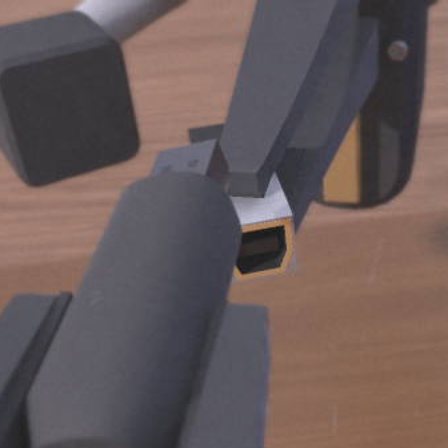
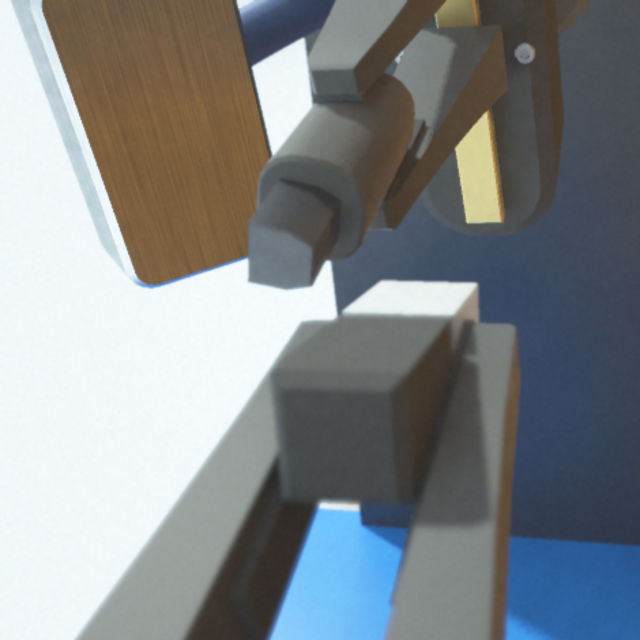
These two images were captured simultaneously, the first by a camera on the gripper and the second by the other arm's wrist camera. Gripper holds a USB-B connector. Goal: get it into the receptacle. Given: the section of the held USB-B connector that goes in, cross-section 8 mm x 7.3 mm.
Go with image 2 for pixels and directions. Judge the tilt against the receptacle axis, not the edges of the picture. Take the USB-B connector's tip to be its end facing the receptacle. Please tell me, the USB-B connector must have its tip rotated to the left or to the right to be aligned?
To the left.

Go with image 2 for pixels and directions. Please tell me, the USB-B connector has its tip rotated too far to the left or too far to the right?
Too far to the right.

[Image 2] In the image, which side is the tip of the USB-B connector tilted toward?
Right

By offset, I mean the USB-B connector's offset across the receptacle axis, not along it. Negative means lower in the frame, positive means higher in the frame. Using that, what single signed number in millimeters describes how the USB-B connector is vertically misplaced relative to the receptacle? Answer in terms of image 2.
+7.2 mm

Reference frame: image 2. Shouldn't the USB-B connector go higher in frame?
No

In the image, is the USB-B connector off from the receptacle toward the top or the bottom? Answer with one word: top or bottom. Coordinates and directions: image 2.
top

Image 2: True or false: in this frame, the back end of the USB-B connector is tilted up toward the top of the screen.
True

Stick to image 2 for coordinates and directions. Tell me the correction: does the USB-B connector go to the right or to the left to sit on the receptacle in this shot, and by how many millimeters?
To the right, 17.5 millimeters

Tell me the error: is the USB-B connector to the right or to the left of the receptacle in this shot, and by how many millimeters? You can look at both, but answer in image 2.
To the left, 17.5 millimeters

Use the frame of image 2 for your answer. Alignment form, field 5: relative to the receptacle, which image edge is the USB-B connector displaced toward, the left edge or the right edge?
Left edge
